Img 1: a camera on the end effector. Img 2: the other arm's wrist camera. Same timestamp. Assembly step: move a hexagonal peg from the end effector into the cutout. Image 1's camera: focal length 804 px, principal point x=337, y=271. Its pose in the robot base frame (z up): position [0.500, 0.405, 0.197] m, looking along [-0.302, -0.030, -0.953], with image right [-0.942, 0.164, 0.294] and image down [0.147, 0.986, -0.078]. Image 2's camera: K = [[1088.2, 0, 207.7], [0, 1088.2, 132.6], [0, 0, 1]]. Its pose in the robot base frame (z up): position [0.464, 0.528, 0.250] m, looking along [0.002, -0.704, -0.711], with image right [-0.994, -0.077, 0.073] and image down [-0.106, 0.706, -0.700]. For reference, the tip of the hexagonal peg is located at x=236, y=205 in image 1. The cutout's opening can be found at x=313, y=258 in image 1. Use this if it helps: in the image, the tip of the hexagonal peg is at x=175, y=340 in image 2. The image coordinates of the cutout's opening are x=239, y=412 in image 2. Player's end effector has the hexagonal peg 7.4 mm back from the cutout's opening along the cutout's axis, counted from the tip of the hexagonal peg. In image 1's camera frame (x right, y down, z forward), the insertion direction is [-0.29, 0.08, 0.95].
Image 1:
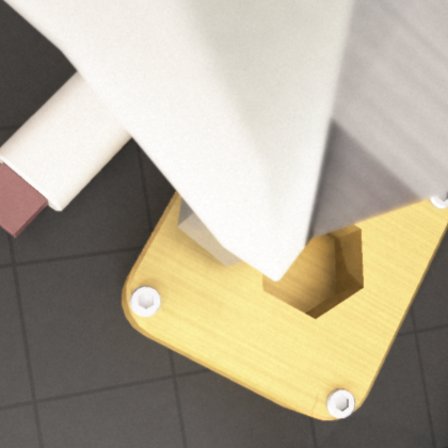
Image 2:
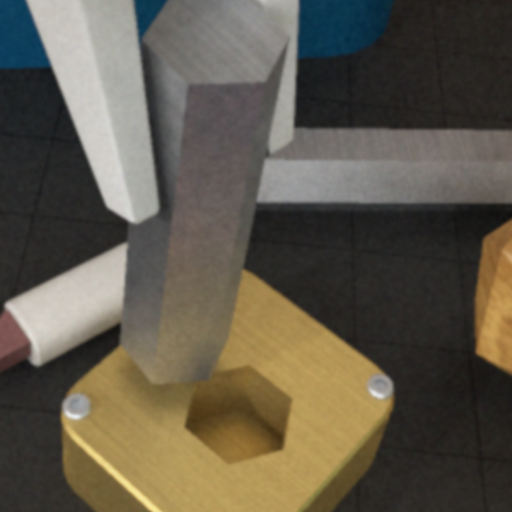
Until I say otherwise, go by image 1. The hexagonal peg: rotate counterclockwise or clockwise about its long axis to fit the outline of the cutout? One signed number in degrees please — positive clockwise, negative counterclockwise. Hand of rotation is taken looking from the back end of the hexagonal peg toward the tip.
-10
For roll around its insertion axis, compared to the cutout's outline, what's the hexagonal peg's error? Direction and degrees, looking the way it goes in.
Clockwise 10°
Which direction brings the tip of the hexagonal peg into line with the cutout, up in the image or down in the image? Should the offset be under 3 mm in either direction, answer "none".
down
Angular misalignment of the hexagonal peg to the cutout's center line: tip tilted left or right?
left
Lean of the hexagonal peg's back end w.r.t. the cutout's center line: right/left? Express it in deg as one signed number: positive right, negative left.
+2
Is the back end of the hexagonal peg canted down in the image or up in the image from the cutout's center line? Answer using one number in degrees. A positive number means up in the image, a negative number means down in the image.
-1
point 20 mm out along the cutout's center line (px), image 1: x=339, y=249
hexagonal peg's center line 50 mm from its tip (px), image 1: x=304, y=158
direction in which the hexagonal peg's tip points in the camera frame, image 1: [-0.32, 0.06, 0.95]
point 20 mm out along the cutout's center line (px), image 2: x=247, y=365
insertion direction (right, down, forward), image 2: [-0.07, 0.70, 0.71]
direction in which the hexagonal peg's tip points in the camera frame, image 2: [-0.10, 0.68, 0.73]
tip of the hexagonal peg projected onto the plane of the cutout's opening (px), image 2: x=173, y=357
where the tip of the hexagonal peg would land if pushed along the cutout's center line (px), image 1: x=230, y=210
